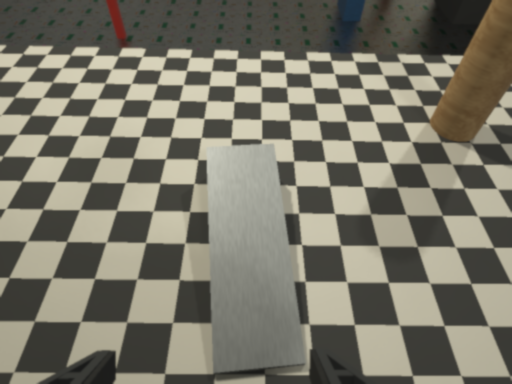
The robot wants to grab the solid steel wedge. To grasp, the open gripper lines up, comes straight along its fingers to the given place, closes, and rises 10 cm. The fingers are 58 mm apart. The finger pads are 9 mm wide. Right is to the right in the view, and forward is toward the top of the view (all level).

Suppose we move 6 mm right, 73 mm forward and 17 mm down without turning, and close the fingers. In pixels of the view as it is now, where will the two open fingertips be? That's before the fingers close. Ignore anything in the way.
[178, 203] and [300, 204]

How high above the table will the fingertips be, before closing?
14 mm

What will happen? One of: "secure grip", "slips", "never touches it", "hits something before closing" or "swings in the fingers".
secure grip
